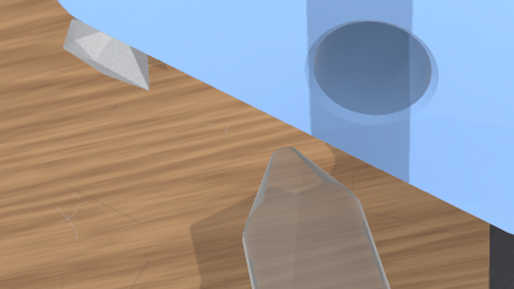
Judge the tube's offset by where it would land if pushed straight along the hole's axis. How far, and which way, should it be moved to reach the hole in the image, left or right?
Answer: 11 mm right
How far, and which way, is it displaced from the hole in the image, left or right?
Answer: 11 mm left
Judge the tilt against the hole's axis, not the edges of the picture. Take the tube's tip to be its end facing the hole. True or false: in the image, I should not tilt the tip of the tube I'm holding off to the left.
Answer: True
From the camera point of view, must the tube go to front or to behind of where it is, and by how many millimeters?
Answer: To front, 16 mm
